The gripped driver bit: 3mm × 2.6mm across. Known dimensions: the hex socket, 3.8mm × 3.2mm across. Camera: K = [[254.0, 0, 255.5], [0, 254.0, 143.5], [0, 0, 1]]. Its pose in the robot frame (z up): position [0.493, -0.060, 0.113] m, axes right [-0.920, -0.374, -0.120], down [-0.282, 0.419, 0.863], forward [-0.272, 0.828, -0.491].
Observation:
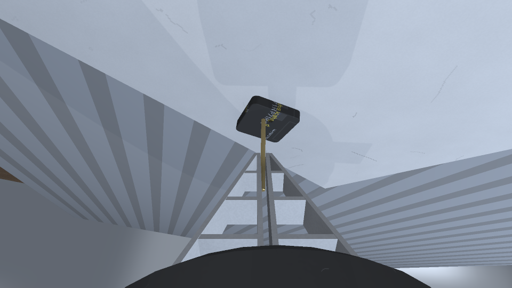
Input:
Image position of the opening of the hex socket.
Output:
(269, 121)

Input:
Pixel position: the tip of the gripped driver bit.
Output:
(263, 119)

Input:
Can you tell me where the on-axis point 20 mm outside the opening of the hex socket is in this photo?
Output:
(266, 148)

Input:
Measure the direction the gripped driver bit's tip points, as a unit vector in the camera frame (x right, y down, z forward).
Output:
[0.03, -0.80, 0.60]

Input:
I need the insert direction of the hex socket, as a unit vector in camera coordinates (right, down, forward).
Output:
[0.12, -0.86, 0.49]

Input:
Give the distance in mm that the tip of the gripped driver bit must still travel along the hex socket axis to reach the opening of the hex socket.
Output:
3.6 mm

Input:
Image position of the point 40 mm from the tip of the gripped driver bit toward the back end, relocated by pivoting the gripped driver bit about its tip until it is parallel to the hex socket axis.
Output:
(255, 179)

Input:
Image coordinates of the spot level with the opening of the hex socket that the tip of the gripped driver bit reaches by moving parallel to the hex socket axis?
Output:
(264, 115)

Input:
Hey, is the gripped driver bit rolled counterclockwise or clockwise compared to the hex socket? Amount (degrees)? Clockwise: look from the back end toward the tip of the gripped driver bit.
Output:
Unclear from this view: somewhere between 15 degrees clockwise and 71 degrees counterclockwise. I'd look again from closer, or from another side.

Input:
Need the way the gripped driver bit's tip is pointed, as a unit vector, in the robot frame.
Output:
[0.04, 0.15, -0.99]

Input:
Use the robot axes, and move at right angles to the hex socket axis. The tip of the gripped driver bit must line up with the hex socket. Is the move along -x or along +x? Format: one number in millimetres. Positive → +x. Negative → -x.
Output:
-5.8

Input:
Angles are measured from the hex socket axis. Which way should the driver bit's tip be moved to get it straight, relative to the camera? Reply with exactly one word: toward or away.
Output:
toward

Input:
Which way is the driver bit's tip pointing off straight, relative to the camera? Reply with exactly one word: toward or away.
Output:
away

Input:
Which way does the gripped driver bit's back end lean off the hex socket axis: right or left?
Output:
Right

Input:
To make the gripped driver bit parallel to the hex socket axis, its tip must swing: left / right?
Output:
Right

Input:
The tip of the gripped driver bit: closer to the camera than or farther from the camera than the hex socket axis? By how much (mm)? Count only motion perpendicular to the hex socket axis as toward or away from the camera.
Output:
Closer, 5.8 mm

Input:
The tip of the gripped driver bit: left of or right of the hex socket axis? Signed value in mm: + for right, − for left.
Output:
-4.0

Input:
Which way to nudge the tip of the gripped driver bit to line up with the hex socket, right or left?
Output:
Right

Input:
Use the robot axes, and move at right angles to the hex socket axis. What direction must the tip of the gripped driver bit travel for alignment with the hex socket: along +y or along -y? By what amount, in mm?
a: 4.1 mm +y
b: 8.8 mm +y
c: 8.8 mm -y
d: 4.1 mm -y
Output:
a
